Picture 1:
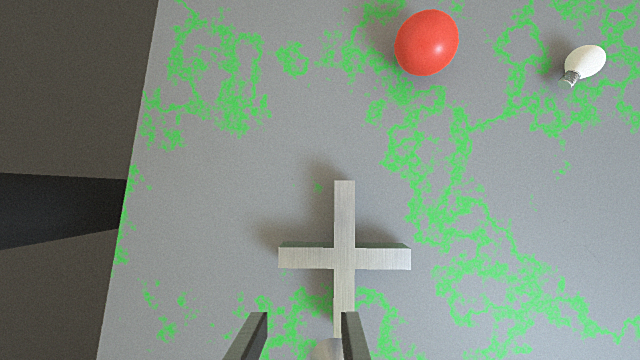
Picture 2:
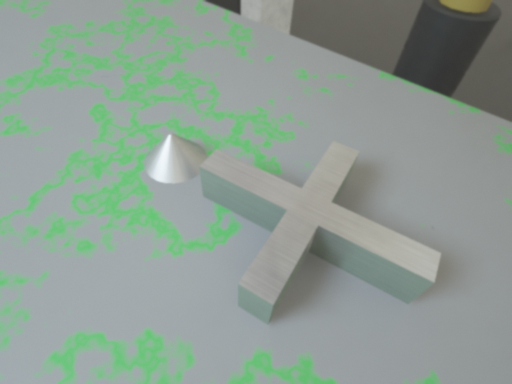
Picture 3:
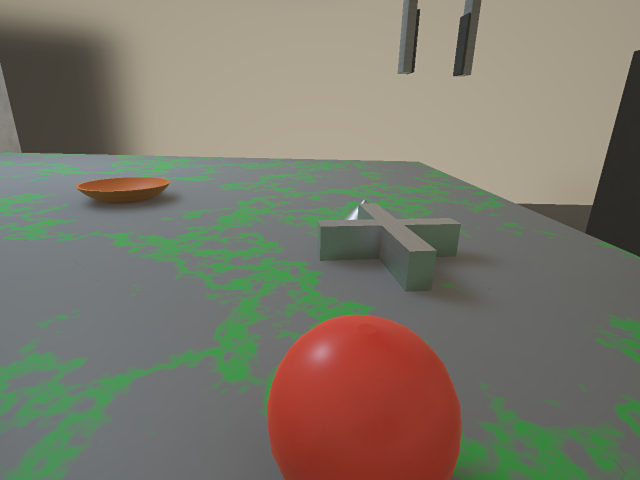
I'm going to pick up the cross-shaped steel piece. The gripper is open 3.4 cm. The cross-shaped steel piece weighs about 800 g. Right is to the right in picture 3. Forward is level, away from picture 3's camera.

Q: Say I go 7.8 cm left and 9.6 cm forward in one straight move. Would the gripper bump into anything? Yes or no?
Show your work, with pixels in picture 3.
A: Path of the gripper's tip: (434, 74) to (322, 84)
Height above the table: 13.3 cm to 13.3 cm
Nothing is in the way.
Answer: No
